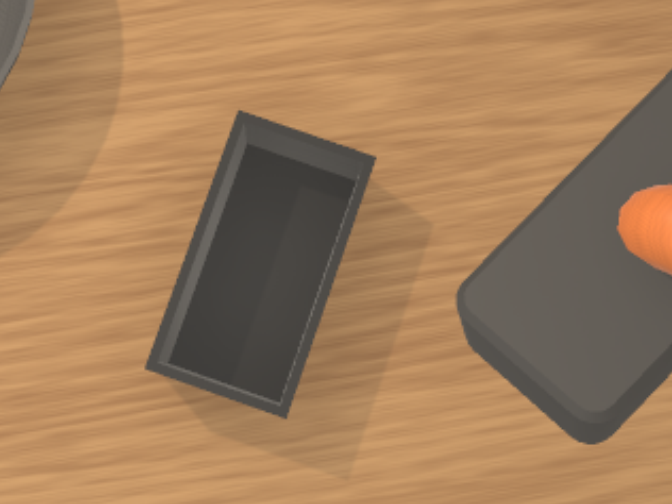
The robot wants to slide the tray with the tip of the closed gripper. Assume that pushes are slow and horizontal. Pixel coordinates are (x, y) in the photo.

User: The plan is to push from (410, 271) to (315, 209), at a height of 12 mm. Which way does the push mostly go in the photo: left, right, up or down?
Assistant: left

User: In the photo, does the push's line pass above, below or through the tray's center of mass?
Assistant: Above it

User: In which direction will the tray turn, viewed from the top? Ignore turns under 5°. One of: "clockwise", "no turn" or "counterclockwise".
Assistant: counterclockwise
